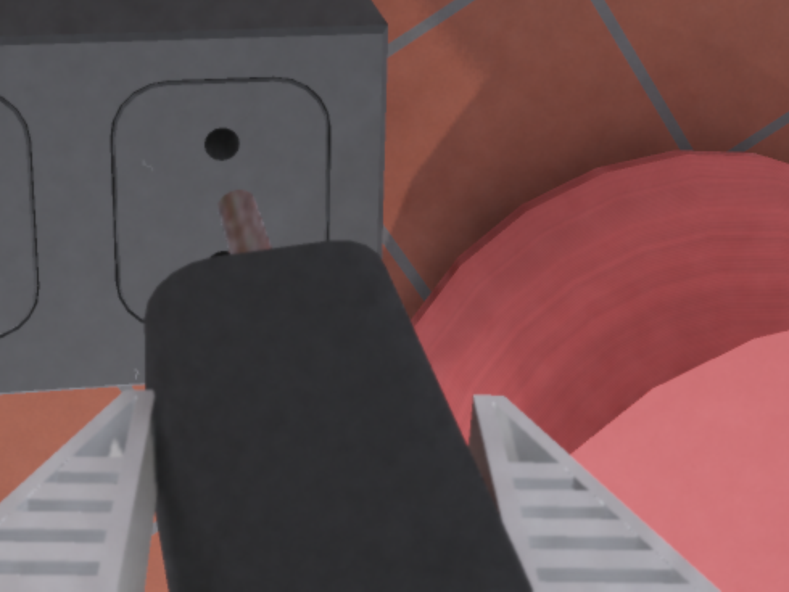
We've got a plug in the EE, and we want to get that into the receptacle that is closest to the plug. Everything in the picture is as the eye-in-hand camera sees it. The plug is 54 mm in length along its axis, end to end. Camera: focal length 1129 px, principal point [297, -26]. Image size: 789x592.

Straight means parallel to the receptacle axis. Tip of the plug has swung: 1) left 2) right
1
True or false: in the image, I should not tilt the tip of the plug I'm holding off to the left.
True
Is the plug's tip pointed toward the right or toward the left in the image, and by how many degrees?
Toward the left, 6°
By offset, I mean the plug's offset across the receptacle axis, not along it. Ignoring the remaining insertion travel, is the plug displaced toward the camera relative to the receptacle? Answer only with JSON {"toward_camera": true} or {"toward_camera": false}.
{"toward_camera": true}
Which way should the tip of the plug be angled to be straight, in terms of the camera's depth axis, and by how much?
Away from the camera, 16°
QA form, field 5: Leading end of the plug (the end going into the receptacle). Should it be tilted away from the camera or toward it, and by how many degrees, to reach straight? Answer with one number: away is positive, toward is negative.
16°
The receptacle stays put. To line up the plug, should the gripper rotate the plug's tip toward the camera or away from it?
Rotate the tip 16° away from the camera.
